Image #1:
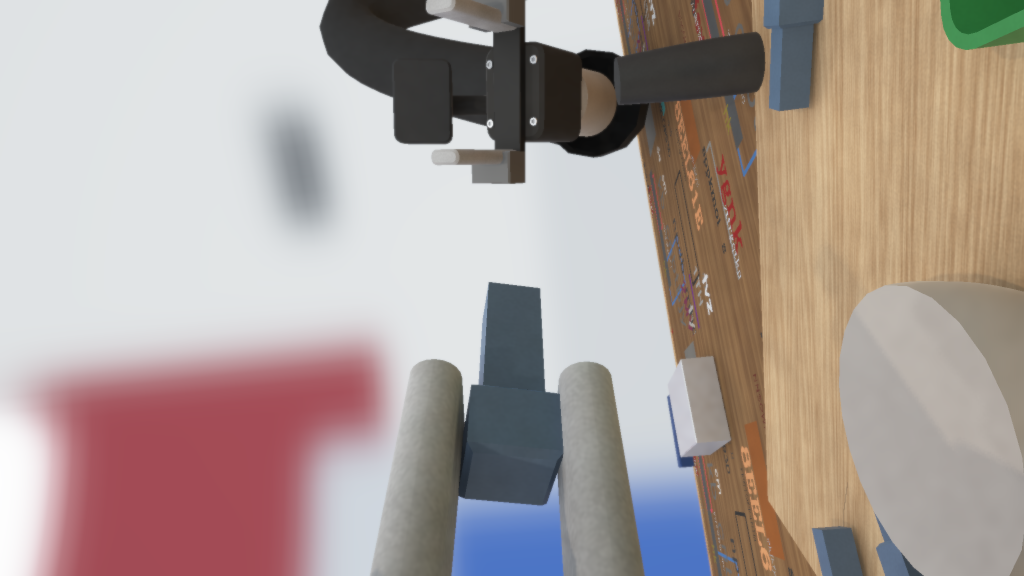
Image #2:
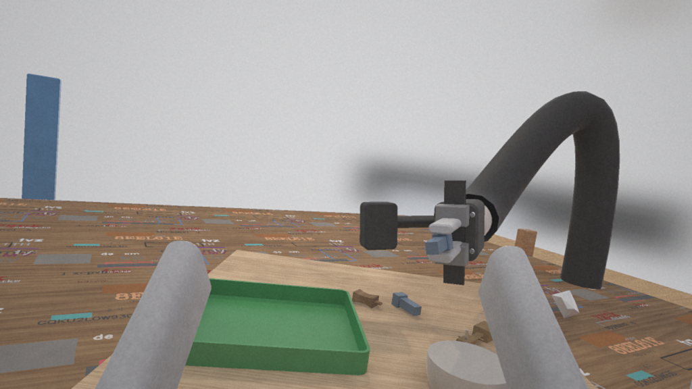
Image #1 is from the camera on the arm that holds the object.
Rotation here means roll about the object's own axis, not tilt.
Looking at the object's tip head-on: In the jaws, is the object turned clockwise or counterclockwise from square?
Counterclockwise
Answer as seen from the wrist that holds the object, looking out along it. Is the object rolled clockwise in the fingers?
Yes
